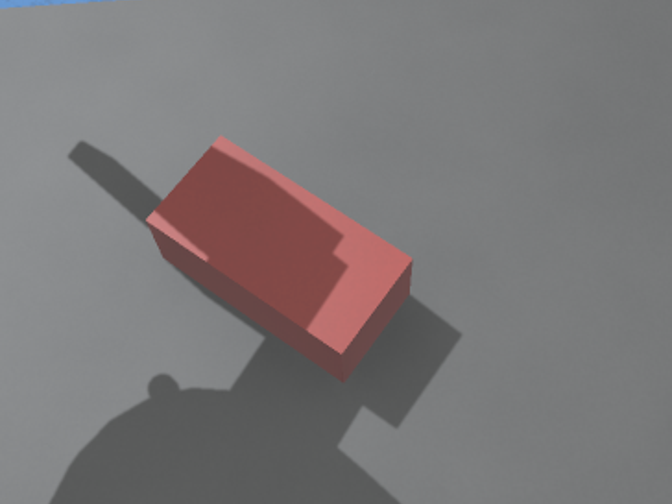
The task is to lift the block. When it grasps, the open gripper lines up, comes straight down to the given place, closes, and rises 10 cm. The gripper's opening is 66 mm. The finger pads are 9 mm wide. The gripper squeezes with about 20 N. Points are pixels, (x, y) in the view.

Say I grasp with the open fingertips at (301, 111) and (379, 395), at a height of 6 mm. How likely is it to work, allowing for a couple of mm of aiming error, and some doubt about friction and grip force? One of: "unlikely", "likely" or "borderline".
borderline
